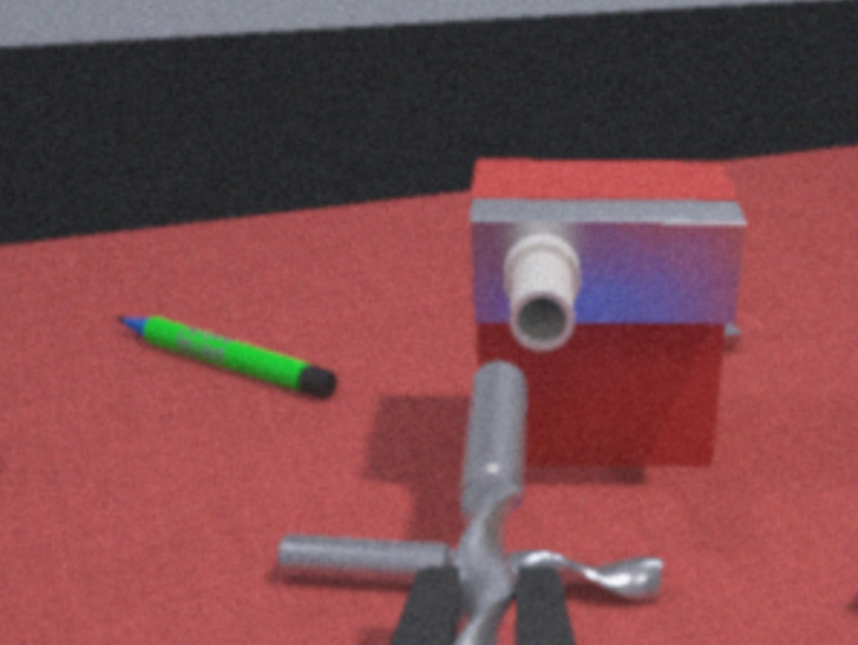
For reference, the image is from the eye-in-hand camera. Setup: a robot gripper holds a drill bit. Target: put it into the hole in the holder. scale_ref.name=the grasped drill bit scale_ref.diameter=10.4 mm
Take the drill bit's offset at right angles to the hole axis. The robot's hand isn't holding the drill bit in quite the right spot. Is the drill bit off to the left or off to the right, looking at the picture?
It's off to the left.
